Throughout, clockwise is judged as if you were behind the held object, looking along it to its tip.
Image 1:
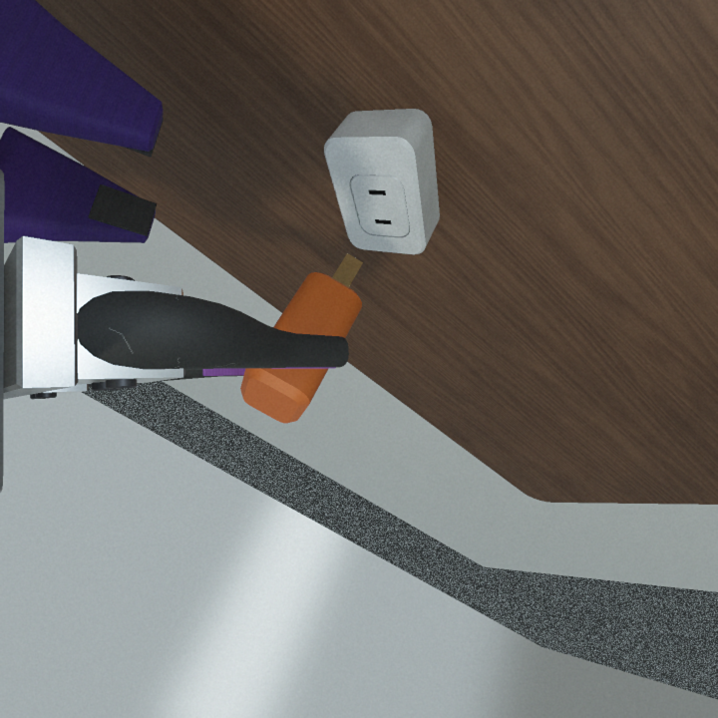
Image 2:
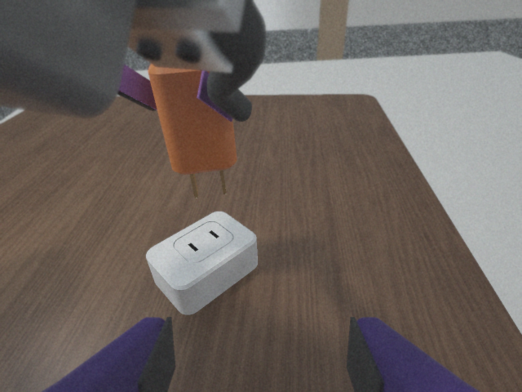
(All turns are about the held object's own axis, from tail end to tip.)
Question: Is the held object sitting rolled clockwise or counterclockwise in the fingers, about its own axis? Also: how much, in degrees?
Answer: 30° counterclockwise
